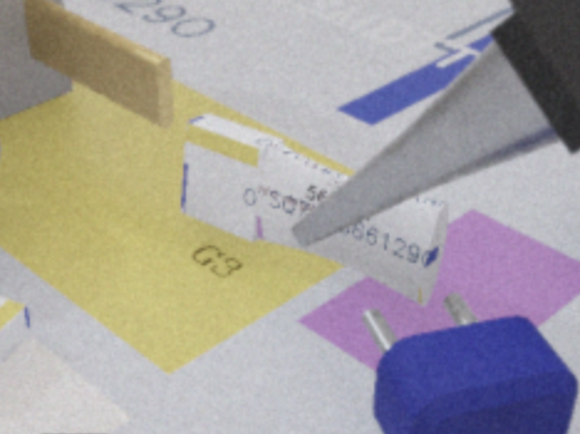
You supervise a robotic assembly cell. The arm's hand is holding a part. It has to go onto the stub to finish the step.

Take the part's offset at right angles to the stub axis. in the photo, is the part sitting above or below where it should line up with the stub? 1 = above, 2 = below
2

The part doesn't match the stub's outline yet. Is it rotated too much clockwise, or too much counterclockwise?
It's rotated too much clockwise.

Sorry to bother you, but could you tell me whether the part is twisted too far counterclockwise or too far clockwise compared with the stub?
Clockwise

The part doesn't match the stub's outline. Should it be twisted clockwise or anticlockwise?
anticlockwise

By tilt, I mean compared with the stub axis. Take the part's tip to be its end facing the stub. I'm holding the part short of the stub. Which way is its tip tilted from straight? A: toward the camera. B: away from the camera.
A

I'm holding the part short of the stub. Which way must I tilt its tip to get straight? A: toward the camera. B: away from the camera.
B

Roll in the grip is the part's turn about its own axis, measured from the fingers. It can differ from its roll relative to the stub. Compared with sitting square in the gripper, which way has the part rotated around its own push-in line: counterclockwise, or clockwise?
It has rotated clockwise, by 14 degrees.

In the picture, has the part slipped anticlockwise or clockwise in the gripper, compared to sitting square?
clockwise

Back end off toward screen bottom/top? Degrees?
Toward screen top, 7°

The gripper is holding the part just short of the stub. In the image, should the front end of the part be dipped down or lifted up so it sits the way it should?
up

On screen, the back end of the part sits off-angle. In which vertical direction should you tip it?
Down
